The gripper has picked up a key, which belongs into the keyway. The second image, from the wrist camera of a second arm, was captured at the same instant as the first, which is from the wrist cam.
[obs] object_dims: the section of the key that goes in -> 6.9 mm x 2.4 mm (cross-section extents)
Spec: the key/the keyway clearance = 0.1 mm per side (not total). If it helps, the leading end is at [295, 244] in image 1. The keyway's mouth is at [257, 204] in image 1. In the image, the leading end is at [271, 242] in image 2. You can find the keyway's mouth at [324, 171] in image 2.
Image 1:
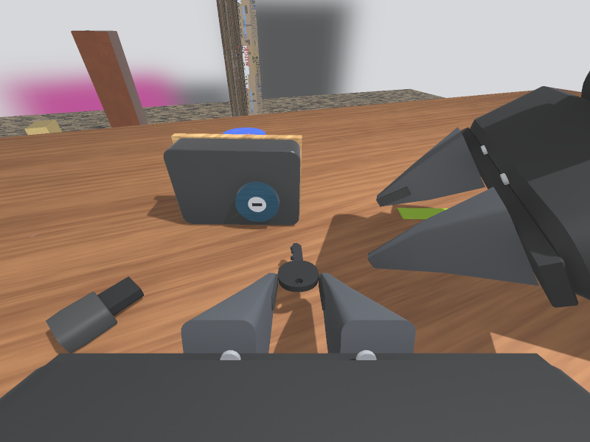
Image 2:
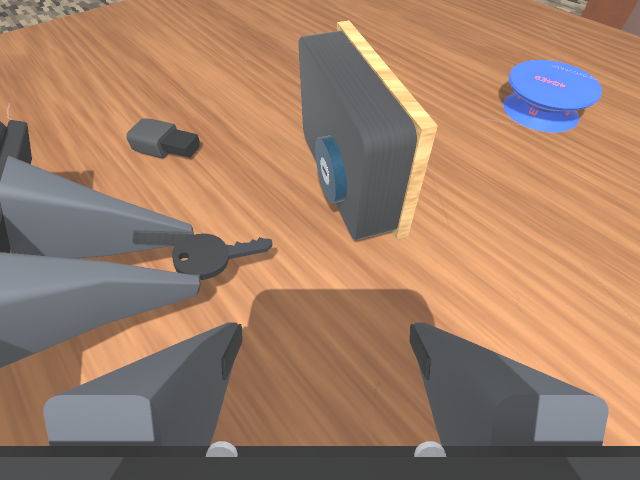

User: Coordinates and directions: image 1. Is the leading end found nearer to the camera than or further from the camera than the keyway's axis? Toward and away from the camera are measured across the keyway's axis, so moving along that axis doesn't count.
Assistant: Further

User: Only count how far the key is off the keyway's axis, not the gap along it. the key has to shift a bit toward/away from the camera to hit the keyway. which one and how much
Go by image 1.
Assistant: toward, 3.9 mm

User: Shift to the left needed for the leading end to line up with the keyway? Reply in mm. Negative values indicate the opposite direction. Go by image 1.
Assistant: +28.4

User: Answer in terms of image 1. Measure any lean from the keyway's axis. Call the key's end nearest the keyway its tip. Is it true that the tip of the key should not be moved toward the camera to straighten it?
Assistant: No

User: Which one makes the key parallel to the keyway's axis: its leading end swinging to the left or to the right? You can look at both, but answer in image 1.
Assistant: Right
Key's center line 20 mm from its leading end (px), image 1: [297, 264]
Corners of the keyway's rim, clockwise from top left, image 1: [251, 203], [261, 203], [262, 206], [252, 206]
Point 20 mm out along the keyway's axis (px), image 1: [253, 221]
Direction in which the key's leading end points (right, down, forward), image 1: [-0.06, -0.46, 0.89]
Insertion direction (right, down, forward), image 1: [0.00, -0.60, 0.80]
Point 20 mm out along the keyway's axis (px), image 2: [283, 180]
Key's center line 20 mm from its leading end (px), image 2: [224, 251]
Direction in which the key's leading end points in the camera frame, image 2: [0.92, -0.18, 0.36]
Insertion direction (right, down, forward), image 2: [0.95, -0.25, 0.19]
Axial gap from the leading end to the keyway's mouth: 32.9 mm
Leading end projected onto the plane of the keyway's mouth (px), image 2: [344, 224]
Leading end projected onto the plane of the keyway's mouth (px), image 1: [295, 213]

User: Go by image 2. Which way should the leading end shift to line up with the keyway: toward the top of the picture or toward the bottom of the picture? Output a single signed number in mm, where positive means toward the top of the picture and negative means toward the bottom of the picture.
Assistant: +25.5
